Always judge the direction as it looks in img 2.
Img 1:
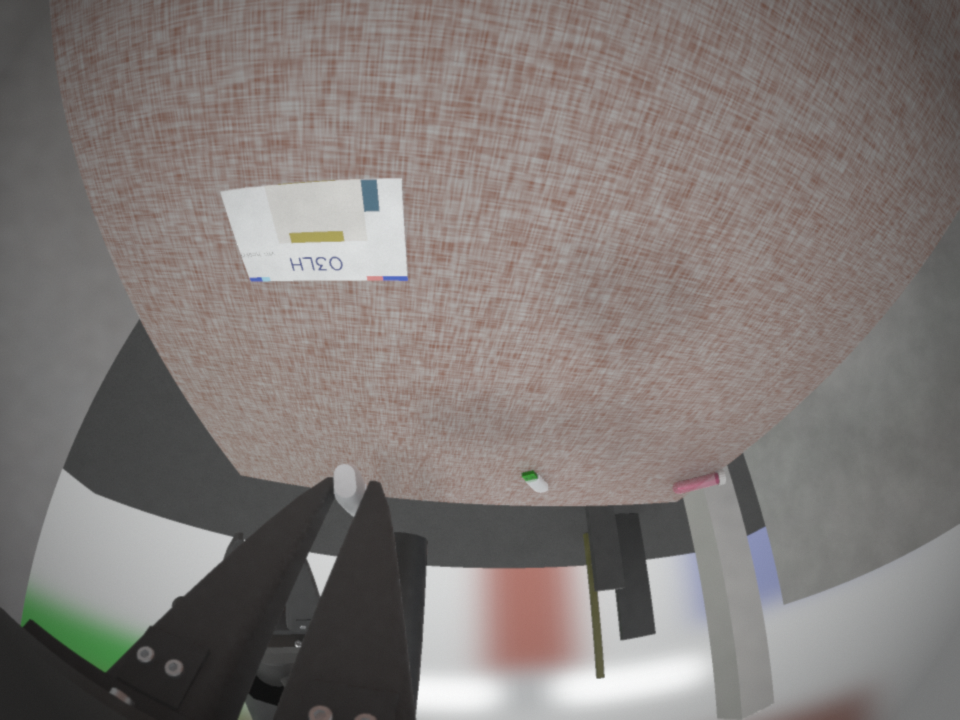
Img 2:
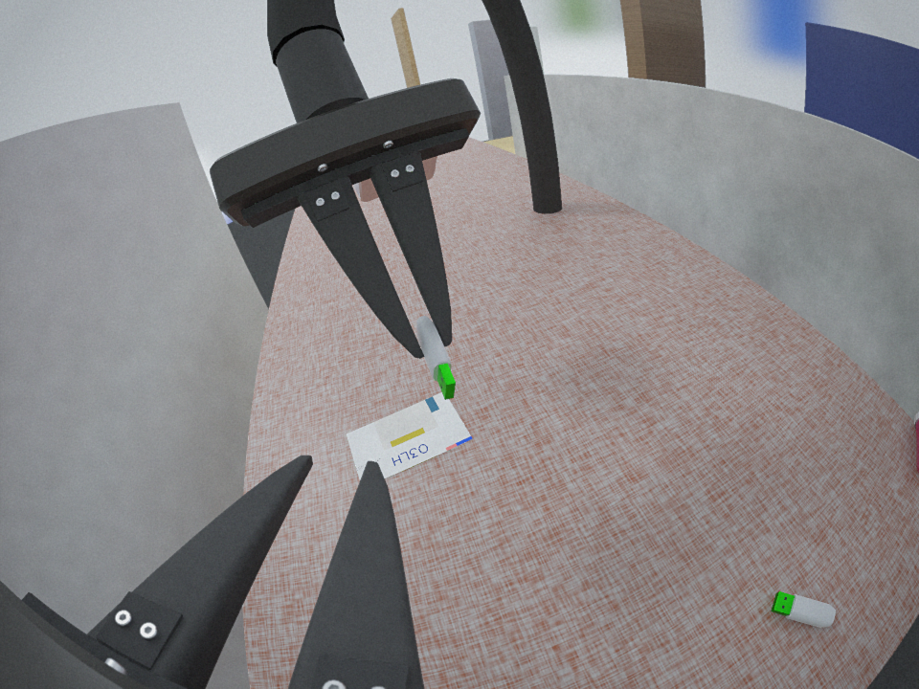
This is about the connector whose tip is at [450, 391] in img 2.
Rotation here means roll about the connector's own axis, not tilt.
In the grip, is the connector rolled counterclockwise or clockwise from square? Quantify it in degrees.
12.7 degrees clockwise
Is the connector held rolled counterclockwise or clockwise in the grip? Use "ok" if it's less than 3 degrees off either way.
Clockwise
